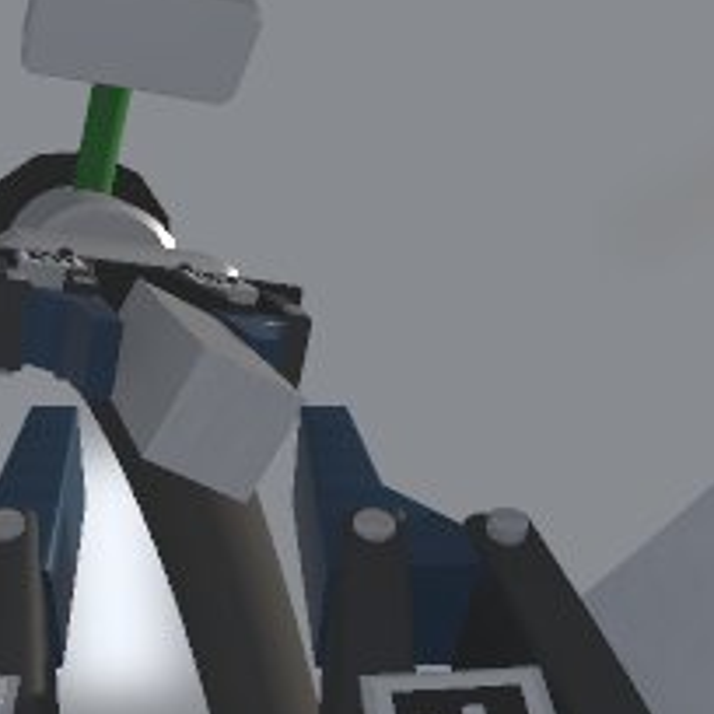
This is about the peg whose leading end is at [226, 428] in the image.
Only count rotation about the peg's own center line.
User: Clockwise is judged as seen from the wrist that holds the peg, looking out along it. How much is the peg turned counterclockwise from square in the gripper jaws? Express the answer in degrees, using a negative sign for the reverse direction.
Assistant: +20

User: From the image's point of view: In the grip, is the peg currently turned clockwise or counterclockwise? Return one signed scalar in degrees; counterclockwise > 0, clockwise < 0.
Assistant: -20

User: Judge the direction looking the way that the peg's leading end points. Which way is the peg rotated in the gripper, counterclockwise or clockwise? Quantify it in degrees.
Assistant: counterclockwise, 20°

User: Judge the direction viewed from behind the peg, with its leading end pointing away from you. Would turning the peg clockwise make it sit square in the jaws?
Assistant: yes
